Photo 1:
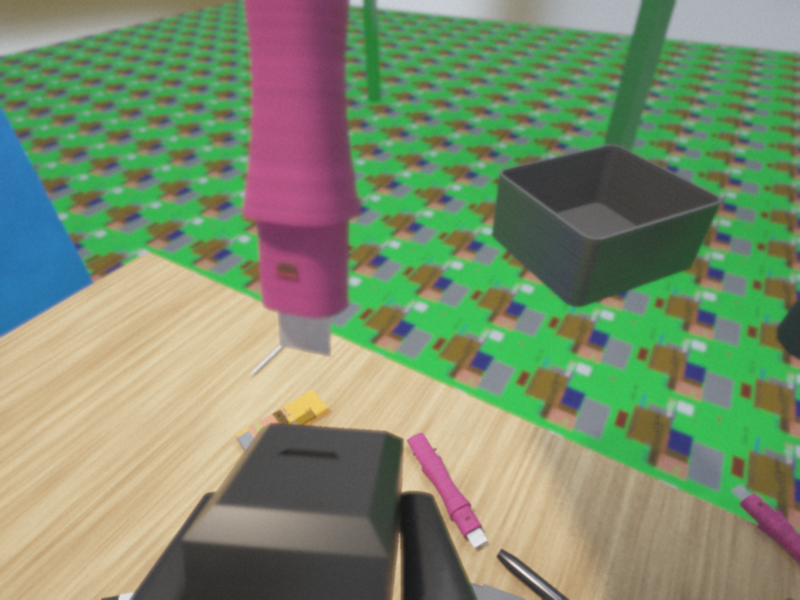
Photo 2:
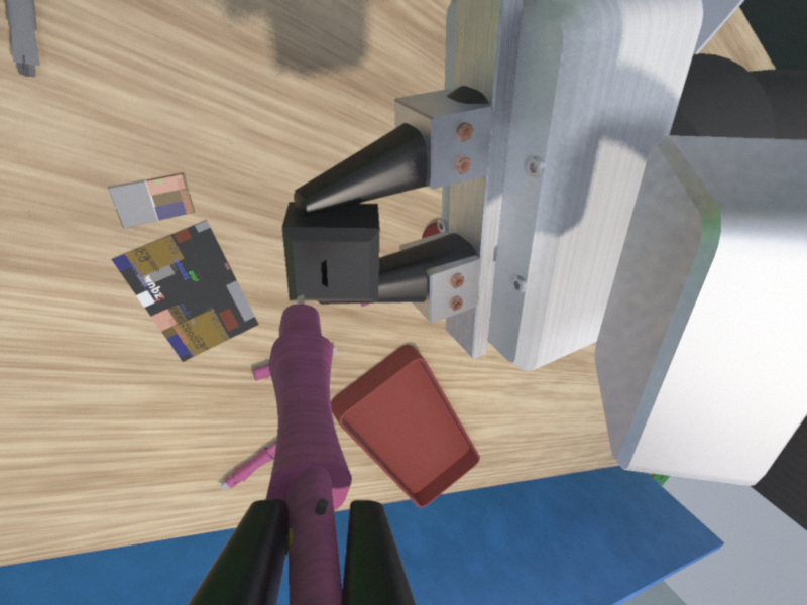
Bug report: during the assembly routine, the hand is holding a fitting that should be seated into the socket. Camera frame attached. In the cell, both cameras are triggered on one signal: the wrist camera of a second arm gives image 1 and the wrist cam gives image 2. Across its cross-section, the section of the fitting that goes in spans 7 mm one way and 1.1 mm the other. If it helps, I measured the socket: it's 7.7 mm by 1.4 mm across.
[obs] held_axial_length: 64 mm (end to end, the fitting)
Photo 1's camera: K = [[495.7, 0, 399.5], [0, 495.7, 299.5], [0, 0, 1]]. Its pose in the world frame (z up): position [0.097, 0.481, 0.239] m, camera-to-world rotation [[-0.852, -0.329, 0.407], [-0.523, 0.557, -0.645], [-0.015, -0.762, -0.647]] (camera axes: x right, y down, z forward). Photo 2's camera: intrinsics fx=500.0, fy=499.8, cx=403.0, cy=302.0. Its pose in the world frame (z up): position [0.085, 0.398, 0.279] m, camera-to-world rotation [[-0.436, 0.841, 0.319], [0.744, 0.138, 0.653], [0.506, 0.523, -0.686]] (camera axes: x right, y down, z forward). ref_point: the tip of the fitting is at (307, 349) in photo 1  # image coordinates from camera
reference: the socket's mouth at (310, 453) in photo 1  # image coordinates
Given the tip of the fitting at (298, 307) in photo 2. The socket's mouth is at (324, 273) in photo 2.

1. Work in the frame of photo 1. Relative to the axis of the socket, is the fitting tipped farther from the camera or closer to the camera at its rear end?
Closer

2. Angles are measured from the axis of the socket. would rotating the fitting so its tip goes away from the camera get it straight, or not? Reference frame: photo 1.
no

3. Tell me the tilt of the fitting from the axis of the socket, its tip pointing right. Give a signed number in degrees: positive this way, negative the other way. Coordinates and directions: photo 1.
1

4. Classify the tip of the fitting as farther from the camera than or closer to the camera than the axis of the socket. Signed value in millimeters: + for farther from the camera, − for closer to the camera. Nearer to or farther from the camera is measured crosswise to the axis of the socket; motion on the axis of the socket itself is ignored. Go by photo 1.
5

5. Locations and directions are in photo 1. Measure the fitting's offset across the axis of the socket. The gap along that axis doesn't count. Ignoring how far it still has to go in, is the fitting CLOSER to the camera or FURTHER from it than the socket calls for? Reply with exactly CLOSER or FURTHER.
FURTHER

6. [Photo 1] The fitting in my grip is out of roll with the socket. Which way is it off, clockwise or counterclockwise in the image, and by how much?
Clockwise, by 14°.
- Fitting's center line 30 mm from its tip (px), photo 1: (299, 84)
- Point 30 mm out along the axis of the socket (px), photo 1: (307, 195)
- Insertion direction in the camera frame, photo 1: [-0.03, 0.97, 0.24]
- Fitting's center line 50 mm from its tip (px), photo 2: (310, 517)
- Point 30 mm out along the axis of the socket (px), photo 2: (314, 360)
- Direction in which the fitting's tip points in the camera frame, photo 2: [-0.20, -0.55, 0.81]
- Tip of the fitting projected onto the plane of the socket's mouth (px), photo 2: (302, 279)
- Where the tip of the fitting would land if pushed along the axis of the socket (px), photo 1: (308, 432)

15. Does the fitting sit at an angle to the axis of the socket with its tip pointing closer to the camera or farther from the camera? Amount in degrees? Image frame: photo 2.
Farther, 3°
